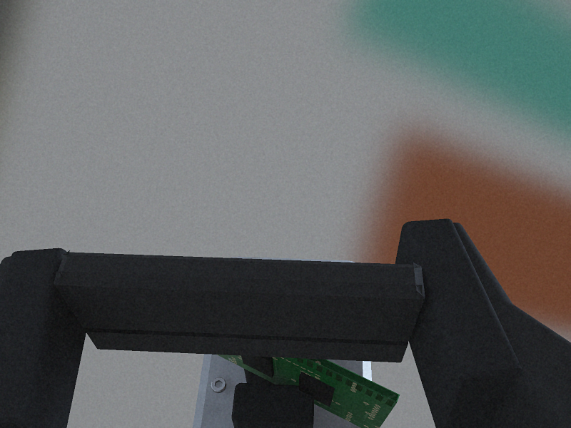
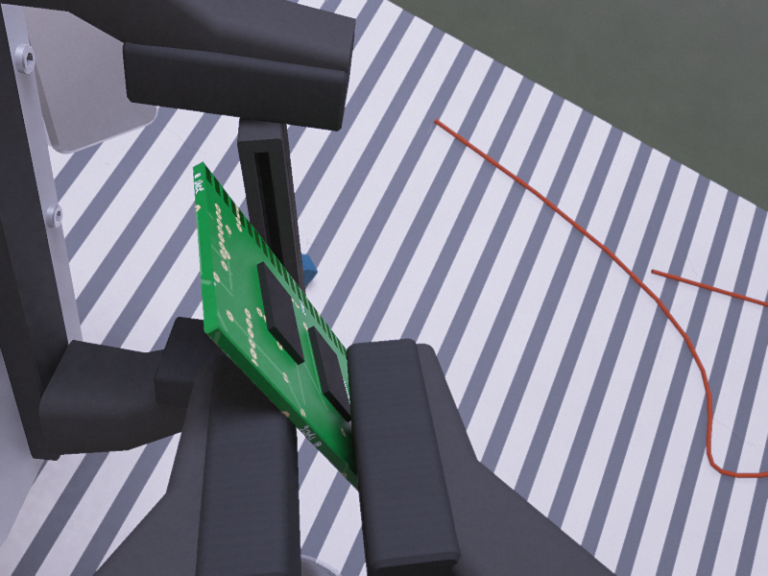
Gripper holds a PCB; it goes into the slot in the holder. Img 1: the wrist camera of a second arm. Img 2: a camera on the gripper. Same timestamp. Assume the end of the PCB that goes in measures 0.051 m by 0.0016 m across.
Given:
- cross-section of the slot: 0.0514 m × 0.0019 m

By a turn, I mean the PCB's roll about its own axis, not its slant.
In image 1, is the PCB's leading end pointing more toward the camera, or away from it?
toward

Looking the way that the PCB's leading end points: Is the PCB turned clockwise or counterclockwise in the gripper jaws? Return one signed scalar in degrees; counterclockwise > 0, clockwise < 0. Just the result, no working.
23

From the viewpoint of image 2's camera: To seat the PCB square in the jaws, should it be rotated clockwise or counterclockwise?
clockwise

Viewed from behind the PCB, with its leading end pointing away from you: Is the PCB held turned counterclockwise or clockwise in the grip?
counterclockwise
